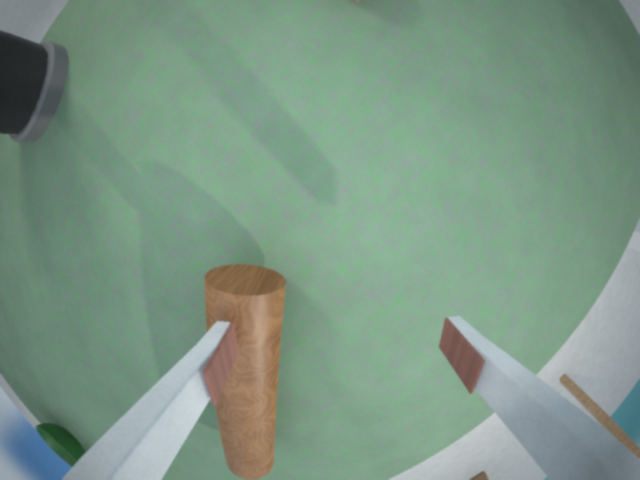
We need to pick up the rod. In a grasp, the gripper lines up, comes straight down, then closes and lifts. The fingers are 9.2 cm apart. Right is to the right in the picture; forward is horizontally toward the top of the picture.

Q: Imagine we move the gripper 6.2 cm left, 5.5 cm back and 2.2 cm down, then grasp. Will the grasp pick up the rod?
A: Yes
